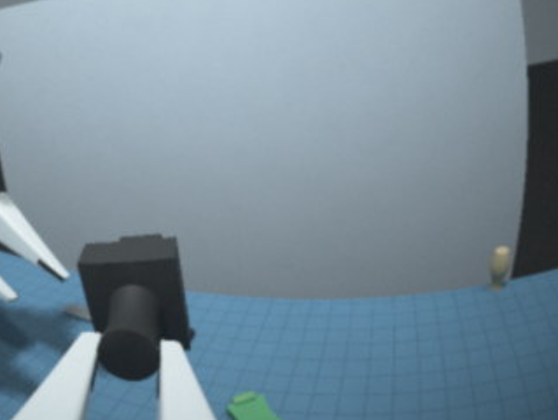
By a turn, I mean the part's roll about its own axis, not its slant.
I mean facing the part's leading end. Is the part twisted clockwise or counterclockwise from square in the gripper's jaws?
Clockwise
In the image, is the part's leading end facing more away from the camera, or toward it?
Away
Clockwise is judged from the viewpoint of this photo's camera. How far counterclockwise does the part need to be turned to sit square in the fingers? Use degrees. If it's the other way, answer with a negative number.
-14.0
